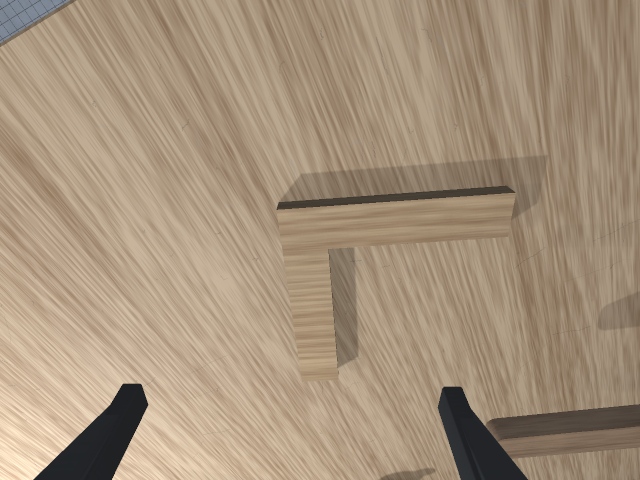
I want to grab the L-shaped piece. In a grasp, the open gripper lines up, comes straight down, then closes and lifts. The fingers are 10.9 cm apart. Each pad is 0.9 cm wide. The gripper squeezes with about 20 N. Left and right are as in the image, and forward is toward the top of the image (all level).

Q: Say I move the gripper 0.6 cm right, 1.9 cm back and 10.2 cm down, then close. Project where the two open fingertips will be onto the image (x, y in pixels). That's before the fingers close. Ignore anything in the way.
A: (231, 279) and (399, 280)

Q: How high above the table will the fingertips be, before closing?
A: 0.7 cm

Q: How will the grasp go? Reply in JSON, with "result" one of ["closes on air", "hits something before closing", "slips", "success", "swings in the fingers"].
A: {"result": "success"}

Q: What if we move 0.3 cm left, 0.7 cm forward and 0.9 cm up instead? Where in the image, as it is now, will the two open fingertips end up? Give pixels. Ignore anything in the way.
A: (120, 402) and (440, 406)
